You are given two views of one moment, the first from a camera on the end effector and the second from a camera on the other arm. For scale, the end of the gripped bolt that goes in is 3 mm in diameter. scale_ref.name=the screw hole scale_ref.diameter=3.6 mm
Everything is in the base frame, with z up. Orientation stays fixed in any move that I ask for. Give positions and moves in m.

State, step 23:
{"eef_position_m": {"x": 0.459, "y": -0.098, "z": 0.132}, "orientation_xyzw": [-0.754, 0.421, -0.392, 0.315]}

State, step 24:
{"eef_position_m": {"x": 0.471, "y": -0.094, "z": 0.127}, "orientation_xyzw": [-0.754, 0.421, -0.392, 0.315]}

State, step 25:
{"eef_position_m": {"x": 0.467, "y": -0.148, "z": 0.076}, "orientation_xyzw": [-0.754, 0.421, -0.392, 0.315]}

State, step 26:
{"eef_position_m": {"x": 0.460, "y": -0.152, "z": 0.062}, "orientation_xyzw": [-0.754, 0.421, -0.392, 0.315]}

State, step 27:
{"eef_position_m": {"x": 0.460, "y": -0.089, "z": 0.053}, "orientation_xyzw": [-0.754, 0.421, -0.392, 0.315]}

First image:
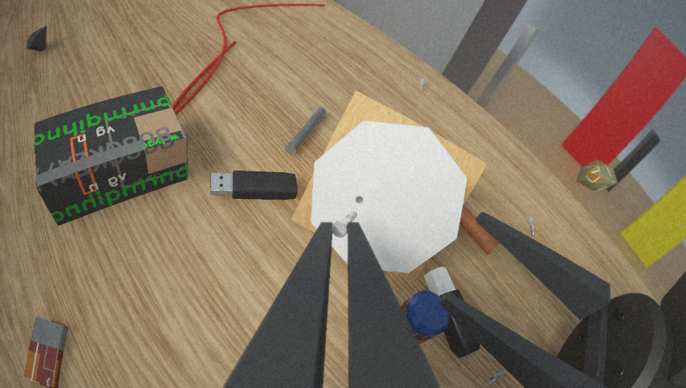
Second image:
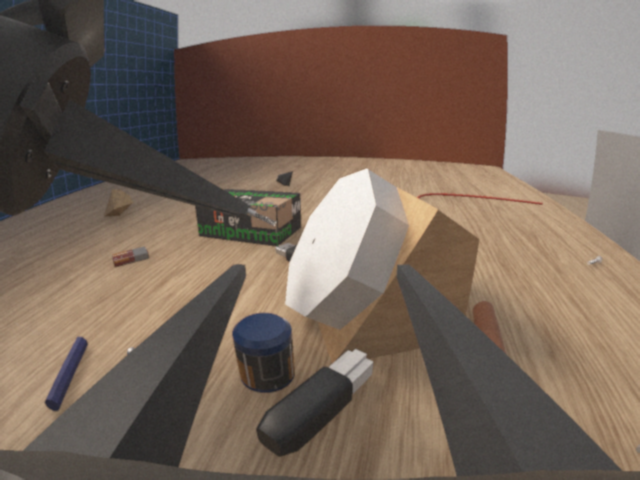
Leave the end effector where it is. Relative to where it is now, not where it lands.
{"x": 0.000, "y": 0.000, "z": 0.000}

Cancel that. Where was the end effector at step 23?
{"x": 0.459, "y": -0.098, "z": 0.132}

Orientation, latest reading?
[-0.754, 0.421, -0.392, 0.315]
